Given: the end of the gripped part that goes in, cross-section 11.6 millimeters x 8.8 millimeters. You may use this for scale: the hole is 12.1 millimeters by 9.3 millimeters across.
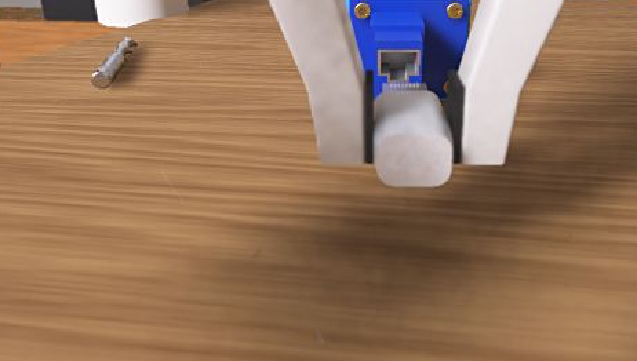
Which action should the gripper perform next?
It's lined up and straight, so slide it straight in.
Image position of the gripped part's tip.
(403, 94)
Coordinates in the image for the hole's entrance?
(398, 63)
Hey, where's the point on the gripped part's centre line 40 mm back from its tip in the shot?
(413, 155)
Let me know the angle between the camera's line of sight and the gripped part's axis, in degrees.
18 deg
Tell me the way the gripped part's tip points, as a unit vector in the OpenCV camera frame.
[0.00, -0.36, 0.93]
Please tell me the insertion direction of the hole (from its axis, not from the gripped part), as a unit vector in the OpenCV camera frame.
[0.00, -0.36, 0.93]
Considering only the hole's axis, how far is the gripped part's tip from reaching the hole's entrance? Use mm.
Hard to tell when looking along the axis: probably 22 to 40 mm. A look from the side would settle it.
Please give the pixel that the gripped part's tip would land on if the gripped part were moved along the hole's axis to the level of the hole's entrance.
(398, 63)
